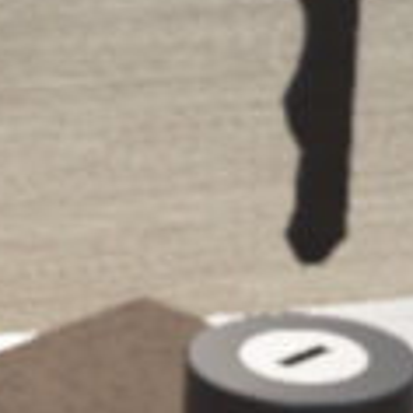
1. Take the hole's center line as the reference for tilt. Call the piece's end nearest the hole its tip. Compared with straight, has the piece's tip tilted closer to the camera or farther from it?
Farther from the camera.
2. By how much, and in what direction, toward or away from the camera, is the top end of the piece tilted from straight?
3° toward the camera
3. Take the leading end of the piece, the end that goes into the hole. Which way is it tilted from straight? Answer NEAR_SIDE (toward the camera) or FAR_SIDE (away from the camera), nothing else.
FAR_SIDE
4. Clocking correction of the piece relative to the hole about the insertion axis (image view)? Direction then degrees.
CCW 26 deg
